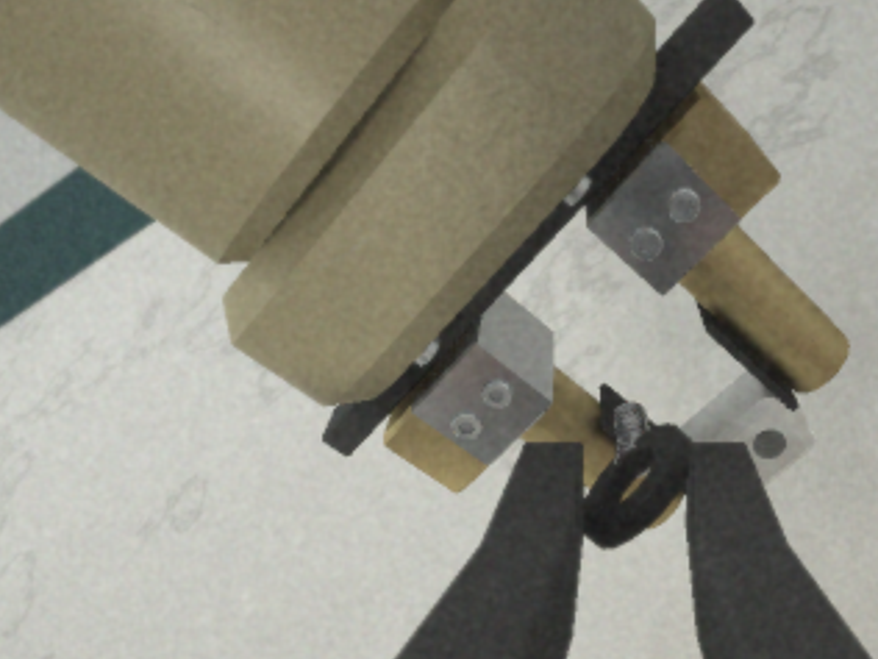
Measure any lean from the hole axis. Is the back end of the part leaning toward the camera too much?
Yes
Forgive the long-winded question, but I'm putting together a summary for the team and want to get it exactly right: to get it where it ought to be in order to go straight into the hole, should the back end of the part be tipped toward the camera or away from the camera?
Away
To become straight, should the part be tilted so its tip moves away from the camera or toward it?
It should be tilted so its tip moves toward the camera.
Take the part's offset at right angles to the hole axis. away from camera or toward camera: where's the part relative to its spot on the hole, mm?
toward camera, 11.1 mm
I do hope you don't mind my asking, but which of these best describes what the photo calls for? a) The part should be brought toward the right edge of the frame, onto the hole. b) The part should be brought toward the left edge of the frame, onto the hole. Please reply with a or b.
a
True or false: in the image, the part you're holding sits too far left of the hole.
True
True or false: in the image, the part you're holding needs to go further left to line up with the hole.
False
